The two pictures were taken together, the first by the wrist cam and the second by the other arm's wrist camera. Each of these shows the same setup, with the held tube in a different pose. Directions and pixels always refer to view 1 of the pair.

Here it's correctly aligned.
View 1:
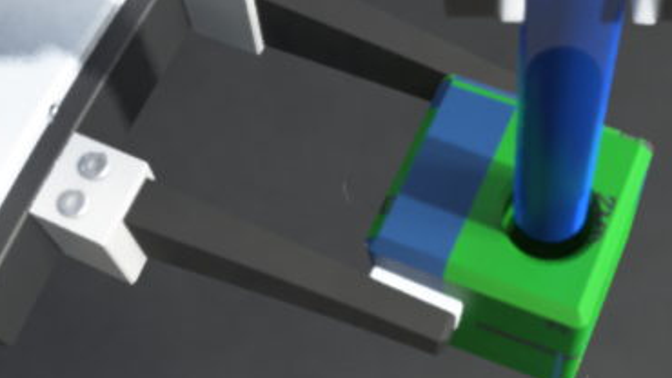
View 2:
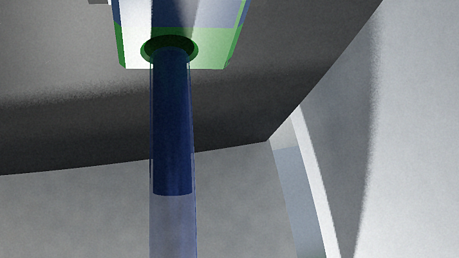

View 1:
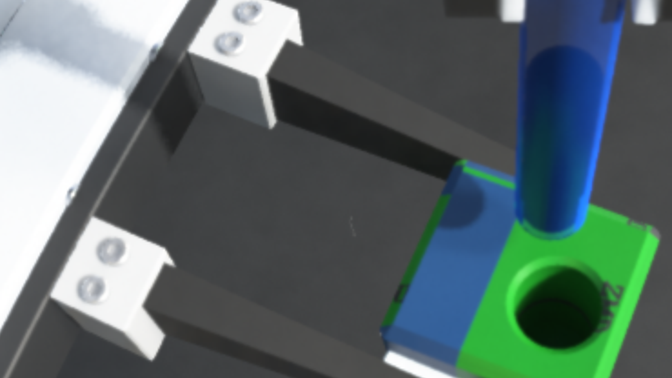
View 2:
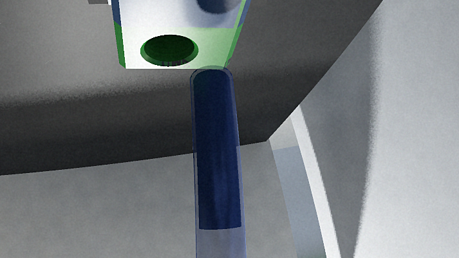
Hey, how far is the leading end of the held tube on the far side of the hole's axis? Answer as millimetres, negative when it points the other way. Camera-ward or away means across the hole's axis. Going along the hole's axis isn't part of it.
12
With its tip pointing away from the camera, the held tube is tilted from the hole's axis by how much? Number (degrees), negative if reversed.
0
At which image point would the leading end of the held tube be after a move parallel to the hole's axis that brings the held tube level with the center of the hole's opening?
(547, 236)
